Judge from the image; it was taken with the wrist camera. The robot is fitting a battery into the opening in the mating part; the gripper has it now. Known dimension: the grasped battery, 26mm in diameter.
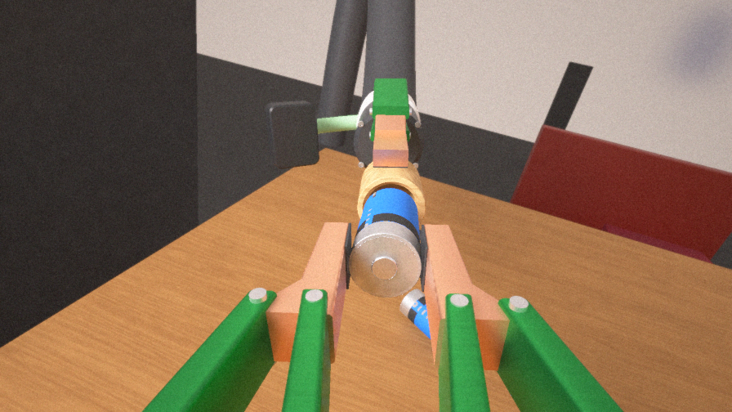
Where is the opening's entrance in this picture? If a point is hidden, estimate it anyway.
(391, 208)

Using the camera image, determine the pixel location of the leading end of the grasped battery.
(390, 213)

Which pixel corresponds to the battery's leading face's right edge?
(417, 213)

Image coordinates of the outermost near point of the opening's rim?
(390, 185)

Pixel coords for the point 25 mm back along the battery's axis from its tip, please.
(387, 236)

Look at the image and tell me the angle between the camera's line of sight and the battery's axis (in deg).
22

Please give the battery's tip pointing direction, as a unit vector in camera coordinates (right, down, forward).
[0.10, -0.36, 0.93]

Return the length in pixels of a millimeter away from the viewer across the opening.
1.7

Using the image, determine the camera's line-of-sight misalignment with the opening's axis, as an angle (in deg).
26

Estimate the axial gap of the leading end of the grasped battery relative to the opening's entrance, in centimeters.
1.62

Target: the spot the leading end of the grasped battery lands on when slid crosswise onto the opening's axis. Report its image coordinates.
(391, 223)

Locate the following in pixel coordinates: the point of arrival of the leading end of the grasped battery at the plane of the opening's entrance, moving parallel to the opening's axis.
(390, 199)

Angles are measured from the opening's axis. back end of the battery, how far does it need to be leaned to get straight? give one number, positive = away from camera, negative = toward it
+5°

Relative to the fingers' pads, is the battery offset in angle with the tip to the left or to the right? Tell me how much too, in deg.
3 degrees right

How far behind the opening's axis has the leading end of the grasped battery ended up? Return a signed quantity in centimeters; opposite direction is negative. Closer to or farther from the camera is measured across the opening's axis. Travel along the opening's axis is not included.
-0.53

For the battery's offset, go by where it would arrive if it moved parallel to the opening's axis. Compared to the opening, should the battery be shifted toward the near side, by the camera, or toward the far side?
Toward the far side, 5.3 mm.

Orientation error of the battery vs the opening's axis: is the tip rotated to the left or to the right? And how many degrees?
3 degrees right
